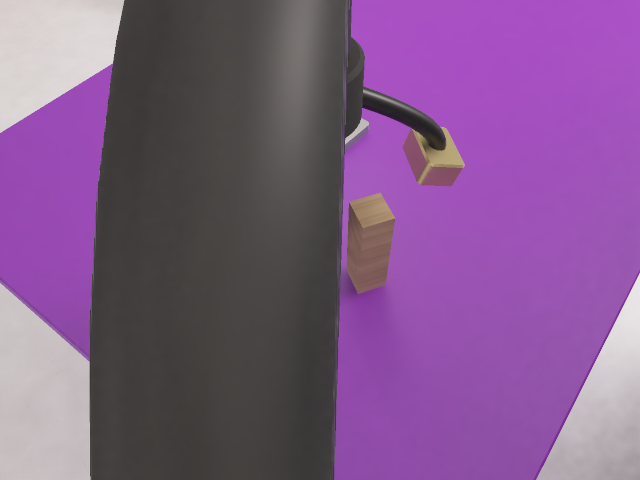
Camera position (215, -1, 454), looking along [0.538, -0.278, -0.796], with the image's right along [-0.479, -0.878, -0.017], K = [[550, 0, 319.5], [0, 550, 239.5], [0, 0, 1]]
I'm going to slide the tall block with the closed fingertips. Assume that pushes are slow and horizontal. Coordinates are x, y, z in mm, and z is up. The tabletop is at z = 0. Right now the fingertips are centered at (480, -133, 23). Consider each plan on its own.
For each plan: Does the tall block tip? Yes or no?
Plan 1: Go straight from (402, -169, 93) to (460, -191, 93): Yes
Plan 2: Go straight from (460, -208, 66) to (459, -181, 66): Yes
